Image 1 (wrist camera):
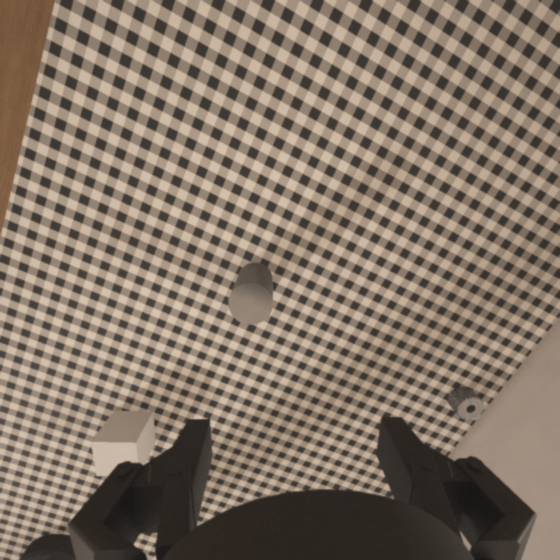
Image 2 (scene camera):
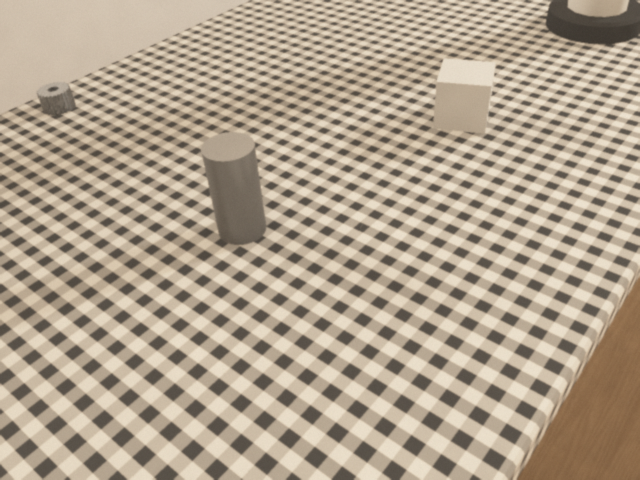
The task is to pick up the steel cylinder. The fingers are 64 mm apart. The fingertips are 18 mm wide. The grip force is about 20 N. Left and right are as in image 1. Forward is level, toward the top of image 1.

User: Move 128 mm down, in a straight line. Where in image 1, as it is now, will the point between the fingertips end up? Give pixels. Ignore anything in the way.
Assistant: (282, 310)

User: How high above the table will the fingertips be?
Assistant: 41 mm

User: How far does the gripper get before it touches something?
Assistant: About 106 mm
